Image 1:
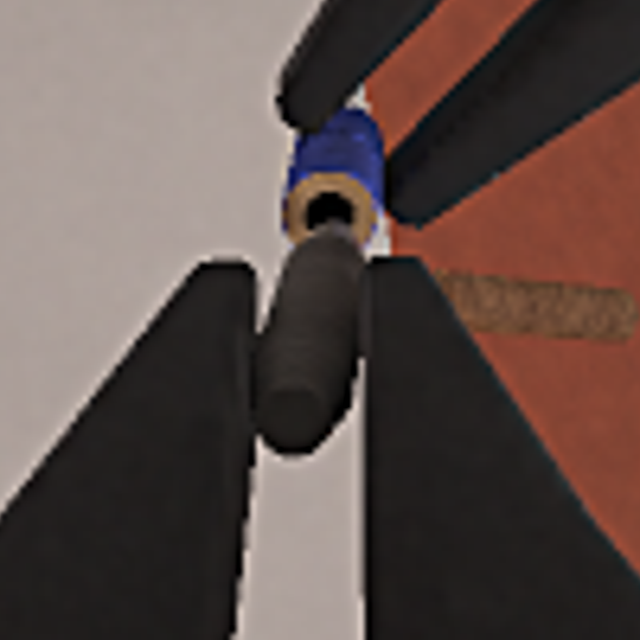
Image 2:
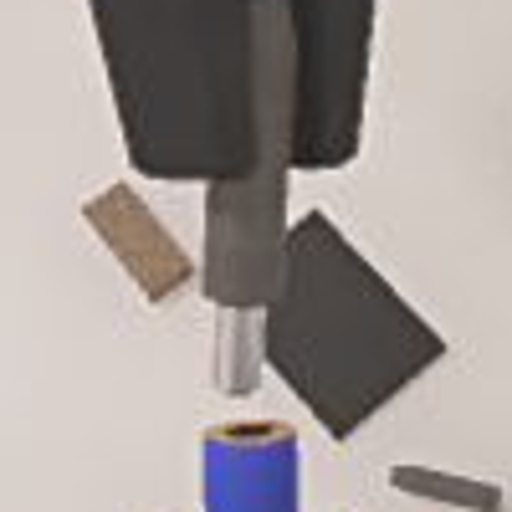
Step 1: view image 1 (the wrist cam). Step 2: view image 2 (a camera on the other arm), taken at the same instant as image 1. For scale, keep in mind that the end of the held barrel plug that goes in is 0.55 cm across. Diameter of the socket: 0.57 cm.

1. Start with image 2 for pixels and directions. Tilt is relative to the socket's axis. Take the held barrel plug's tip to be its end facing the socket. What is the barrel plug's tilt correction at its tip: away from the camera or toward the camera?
The tip needs 4° toward the camera.

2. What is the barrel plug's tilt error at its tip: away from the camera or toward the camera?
The tip is off by 4° away from the camera.

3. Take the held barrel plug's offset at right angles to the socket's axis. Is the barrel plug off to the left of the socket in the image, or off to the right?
It's off to the left.

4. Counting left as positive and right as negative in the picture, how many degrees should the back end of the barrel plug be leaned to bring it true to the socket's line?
5°
